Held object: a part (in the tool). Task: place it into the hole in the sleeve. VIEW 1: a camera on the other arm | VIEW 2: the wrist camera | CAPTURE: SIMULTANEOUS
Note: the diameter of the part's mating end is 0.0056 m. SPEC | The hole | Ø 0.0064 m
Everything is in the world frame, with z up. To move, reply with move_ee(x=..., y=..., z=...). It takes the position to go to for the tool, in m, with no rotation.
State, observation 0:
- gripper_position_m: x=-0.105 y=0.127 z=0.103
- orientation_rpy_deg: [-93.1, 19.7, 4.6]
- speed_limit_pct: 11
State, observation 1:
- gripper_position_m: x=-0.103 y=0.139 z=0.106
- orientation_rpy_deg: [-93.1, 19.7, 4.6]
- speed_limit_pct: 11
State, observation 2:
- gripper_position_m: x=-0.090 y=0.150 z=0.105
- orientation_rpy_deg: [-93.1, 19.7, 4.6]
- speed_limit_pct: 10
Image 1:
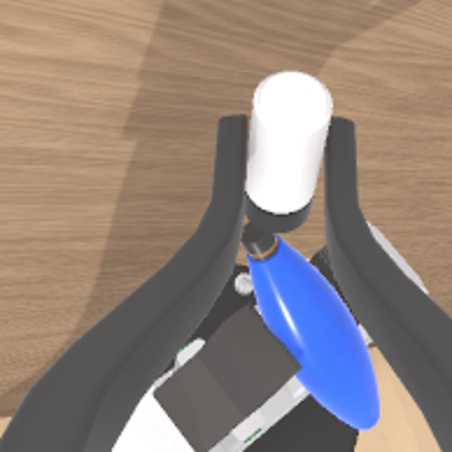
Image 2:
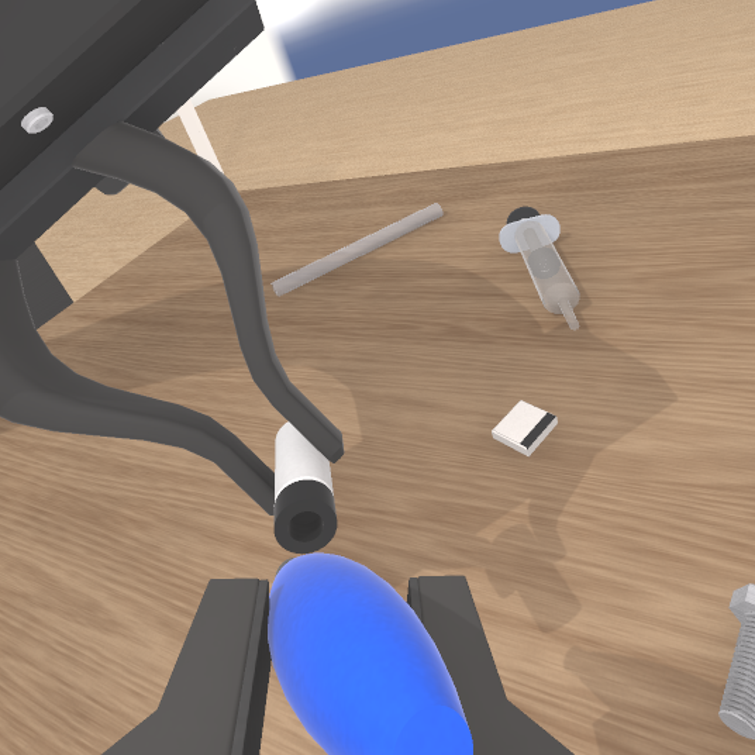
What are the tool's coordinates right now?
x=-0.090 y=0.150 z=0.105
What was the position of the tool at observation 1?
x=-0.103 y=0.139 z=0.106
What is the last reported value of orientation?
[-93.1, 19.7, 4.6]
